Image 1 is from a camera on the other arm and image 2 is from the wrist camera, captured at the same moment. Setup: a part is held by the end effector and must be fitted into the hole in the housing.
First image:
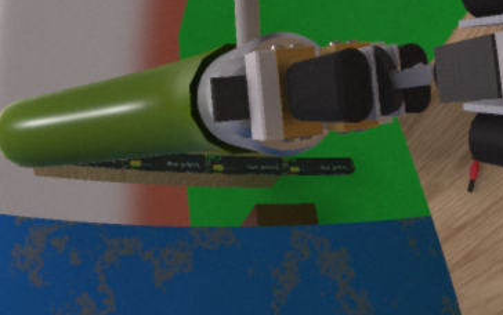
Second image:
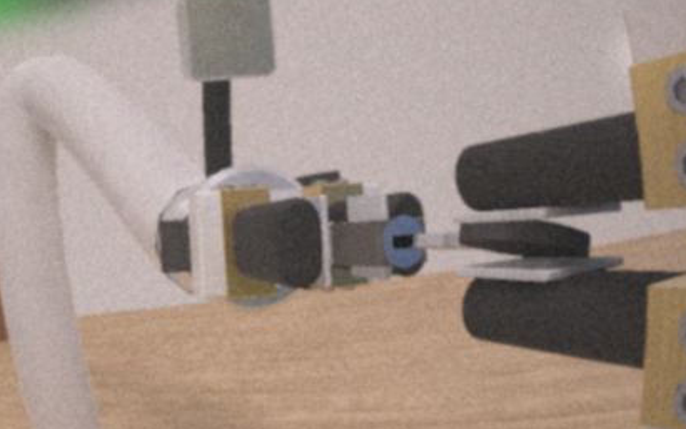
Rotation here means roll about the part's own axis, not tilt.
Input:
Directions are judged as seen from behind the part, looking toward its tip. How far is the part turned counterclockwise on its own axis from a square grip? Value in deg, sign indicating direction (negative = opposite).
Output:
-13
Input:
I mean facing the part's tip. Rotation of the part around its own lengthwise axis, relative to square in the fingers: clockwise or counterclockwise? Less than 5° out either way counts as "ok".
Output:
Counterclockwise
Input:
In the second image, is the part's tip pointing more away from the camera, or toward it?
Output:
Away
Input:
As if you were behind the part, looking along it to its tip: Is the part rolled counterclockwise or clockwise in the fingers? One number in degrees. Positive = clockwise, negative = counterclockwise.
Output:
13
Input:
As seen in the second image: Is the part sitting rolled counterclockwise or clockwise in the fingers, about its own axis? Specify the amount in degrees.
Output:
13° clockwise
